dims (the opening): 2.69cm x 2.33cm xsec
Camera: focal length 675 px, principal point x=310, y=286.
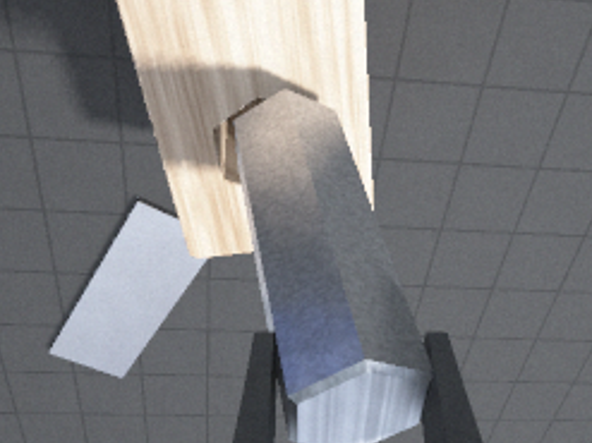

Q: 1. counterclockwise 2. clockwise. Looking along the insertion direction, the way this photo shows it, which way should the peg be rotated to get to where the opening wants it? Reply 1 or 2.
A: 1
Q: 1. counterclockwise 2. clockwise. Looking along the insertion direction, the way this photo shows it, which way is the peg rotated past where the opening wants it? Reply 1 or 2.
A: 2
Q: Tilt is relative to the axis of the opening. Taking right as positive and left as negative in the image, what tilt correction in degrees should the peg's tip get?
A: 7°
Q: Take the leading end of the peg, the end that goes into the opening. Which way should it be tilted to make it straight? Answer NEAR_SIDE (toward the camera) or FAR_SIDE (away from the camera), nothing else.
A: FAR_SIDE
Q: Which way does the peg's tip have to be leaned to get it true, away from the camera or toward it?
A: Away
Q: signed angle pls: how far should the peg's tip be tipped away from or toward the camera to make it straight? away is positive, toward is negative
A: +6°
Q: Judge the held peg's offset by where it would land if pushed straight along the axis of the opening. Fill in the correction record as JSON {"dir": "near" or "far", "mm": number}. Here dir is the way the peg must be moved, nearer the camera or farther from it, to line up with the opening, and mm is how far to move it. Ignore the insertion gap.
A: {"dir": "far", "mm": 7}
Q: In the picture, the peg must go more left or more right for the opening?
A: More left
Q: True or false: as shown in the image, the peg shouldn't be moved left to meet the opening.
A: False
